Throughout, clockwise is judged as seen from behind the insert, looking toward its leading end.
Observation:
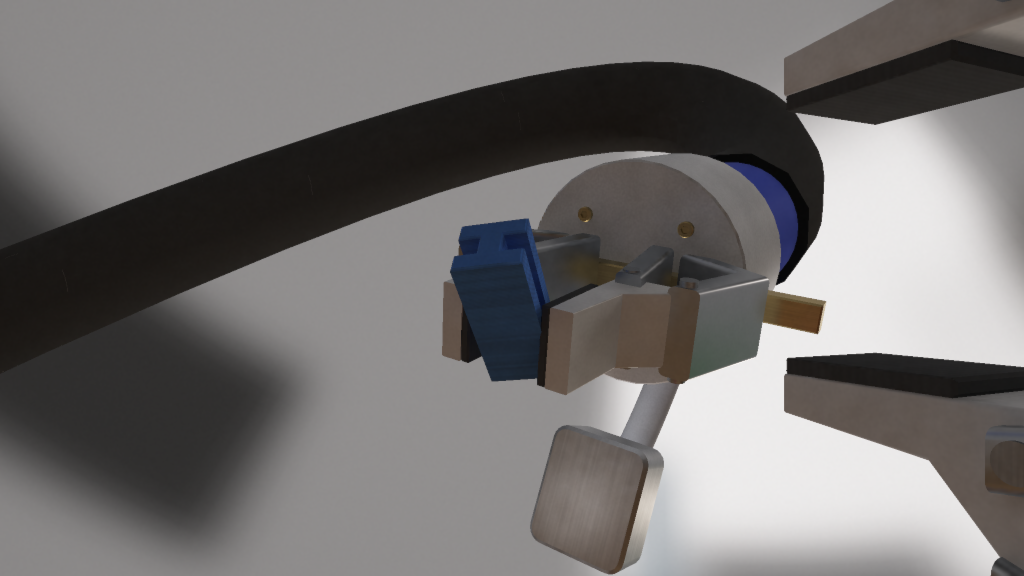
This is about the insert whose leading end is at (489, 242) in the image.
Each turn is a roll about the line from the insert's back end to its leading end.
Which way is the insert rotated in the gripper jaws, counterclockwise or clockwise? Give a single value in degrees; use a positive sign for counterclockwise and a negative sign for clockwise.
-25
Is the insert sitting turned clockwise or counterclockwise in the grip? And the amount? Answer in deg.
clockwise, 25°
